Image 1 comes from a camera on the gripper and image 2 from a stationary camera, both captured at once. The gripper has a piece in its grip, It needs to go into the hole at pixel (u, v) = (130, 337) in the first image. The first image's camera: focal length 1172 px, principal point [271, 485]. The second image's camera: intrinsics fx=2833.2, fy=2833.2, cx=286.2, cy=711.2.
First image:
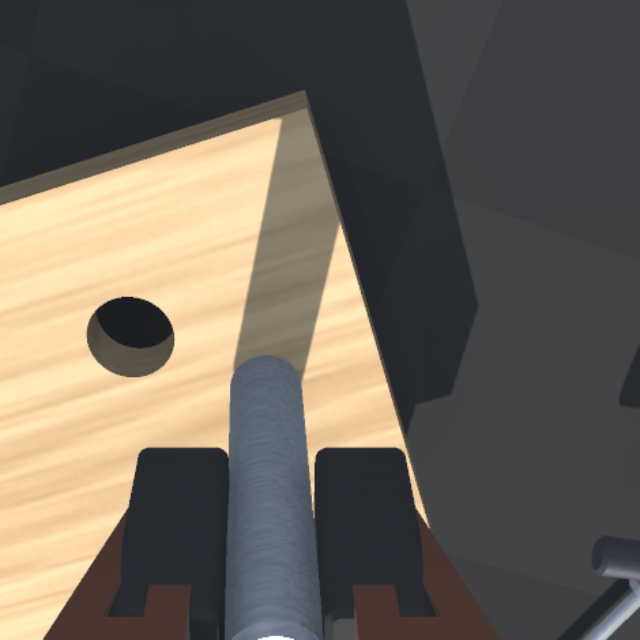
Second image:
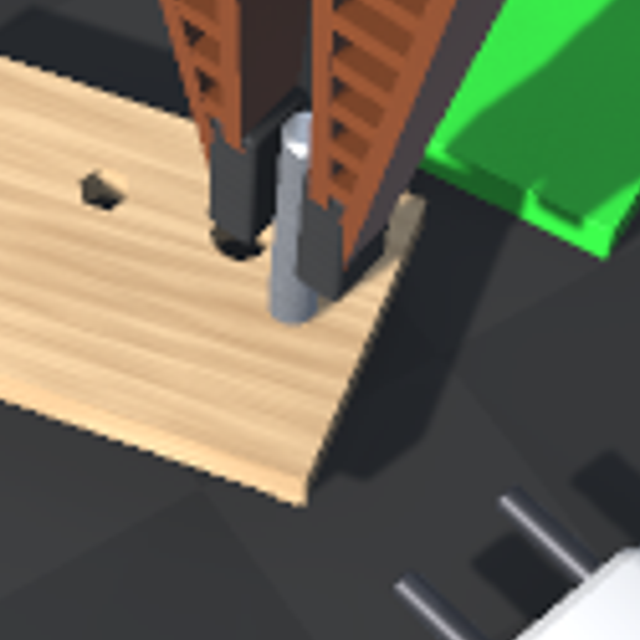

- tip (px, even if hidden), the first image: [265, 384]
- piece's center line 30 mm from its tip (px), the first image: [272, 574]
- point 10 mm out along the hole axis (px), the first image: [118, 386]
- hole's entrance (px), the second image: [240, 235]
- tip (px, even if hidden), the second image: [292, 306]
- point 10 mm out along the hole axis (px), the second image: [243, 192]
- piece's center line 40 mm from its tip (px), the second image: [310, 131]
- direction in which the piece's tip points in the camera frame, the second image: [-0.05, 0.40, 0.91]
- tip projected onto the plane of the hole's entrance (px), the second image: [292, 307]
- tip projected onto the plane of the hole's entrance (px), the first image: [265, 383]
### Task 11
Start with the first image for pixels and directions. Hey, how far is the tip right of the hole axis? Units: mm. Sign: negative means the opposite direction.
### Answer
13
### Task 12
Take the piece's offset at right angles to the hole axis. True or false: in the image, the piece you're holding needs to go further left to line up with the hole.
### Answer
True
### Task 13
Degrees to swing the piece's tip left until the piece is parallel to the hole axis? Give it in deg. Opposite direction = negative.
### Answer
-1.2
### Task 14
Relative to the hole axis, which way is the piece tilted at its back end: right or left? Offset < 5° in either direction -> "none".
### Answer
none
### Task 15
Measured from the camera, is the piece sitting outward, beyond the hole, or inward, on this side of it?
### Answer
Outward
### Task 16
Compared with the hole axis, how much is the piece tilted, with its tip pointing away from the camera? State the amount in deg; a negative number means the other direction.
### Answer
-0.6
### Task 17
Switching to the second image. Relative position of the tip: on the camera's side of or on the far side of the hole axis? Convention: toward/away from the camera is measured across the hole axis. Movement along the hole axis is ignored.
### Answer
camera's side
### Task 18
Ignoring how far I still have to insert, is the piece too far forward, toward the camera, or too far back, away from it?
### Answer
It's too far forward.
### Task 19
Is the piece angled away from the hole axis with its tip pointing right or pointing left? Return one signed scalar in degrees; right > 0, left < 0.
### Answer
-0.5
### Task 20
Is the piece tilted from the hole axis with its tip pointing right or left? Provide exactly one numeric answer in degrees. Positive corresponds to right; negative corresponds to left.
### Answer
-0.5
